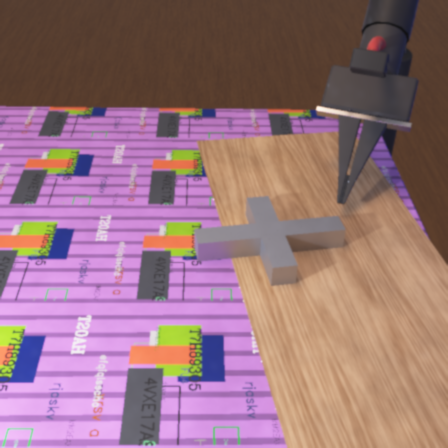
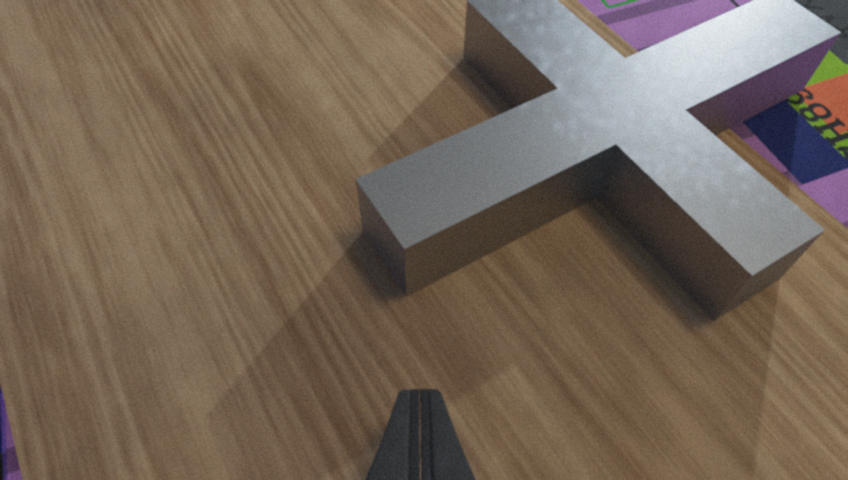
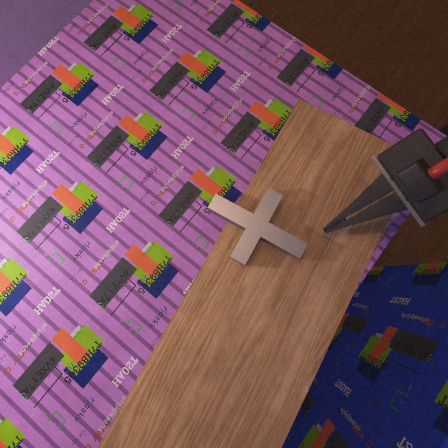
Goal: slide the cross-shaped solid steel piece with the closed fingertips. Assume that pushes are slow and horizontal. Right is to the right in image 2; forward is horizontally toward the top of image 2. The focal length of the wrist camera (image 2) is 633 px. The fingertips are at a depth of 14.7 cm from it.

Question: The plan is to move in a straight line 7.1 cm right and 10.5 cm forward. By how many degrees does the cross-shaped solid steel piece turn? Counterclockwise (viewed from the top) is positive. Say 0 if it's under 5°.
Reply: 0

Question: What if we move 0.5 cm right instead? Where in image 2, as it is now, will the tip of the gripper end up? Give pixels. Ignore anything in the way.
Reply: (442, 394)

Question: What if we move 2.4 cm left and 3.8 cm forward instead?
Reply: (331, 255)

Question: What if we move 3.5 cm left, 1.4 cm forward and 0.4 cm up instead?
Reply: (274, 330)

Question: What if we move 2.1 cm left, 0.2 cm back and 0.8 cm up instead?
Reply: (322, 390)

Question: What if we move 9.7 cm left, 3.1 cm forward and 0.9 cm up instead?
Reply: (26, 259)
